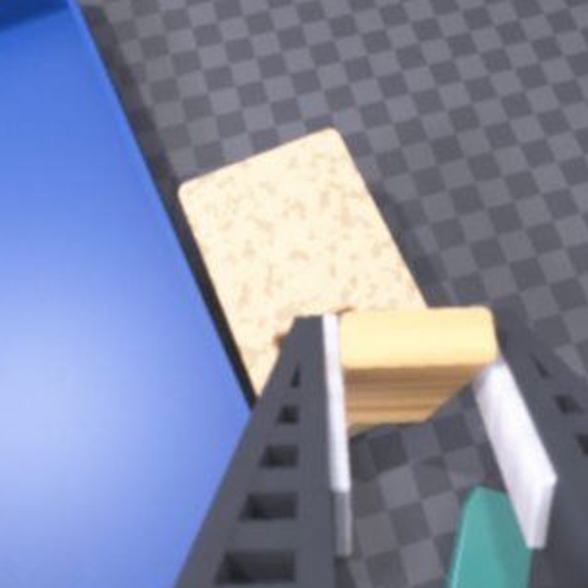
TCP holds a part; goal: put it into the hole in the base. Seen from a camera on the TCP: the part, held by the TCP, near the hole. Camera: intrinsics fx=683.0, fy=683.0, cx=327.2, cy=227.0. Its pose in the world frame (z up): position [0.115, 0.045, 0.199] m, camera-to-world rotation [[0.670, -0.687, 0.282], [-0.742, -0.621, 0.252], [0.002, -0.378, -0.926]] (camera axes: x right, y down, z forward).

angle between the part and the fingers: 47°

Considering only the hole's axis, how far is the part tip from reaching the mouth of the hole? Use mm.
Hard to tell when looking along the axis: about 1 to 18 mm. A look from the side would settle it.
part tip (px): (380,405)

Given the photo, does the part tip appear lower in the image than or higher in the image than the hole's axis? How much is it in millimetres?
lower, 17.2 mm

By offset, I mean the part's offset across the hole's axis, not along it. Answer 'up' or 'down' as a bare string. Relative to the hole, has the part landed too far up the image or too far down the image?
down

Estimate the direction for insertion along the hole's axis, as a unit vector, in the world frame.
[0.00, 0.00, -1.00]
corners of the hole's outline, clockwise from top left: (273,337), (354,302), (368,333), (286,369)
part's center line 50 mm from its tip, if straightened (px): (403,361)

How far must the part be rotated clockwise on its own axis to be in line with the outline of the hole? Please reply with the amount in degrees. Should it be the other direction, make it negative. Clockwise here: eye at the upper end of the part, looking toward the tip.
-22
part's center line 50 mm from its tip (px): (403,361)
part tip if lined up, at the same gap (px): (320,330)
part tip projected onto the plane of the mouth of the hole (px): (378,408)
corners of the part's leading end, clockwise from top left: (334,390), (424,386), (427,420), (335,424)

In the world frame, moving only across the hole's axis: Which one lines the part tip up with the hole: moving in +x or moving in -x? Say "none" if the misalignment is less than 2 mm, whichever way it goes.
+x

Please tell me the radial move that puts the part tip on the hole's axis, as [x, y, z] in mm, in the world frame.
[3.8, 21.5, 0.0]

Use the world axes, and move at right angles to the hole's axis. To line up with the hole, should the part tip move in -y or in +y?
+y
